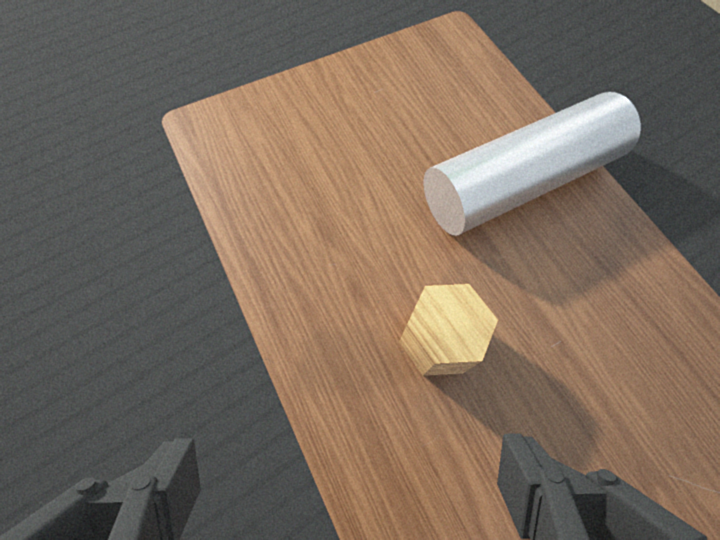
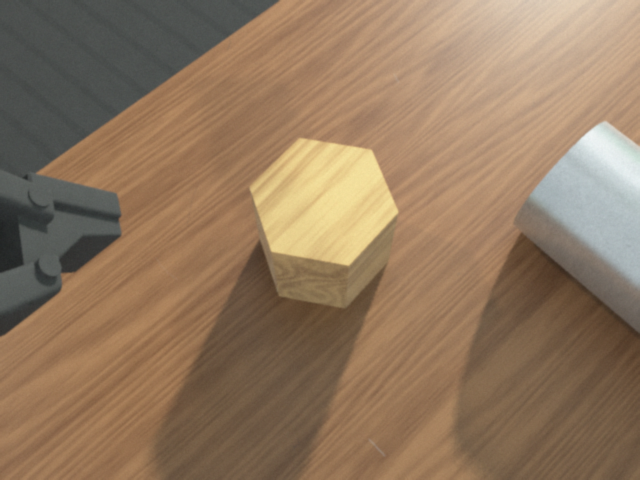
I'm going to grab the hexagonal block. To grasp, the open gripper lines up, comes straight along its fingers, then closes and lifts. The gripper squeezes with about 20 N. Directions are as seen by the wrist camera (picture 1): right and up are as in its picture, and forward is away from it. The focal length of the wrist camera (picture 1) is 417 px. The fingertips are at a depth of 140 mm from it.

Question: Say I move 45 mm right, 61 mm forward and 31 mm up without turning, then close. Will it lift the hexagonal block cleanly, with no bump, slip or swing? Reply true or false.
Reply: true

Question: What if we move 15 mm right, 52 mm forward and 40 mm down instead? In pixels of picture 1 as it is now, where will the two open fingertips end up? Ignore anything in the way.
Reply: (275, 499) and (495, 495)

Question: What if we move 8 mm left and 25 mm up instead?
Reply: (173, 389) and (475, 385)

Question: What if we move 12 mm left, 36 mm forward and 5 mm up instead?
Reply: (203, 411) and (443, 408)

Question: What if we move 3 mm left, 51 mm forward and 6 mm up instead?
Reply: (233, 399) and (455, 396)
